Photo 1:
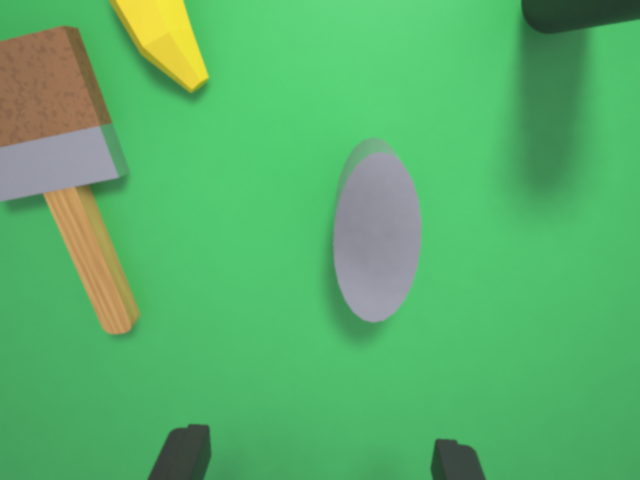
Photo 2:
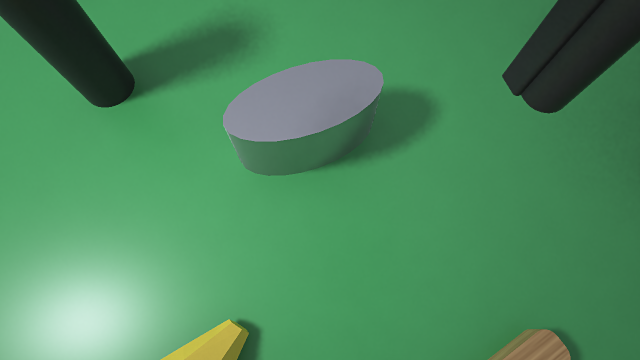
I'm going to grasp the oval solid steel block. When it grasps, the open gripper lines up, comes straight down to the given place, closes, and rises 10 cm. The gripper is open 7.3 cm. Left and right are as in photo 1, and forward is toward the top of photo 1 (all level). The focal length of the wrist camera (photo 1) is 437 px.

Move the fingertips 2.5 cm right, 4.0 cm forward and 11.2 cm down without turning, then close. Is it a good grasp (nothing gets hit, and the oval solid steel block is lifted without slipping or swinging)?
Yes

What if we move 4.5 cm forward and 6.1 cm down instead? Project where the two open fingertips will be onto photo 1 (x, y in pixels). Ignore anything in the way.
[240, 244] and [413, 253]

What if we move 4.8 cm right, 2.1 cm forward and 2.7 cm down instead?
[356, 344] and [557, 355]
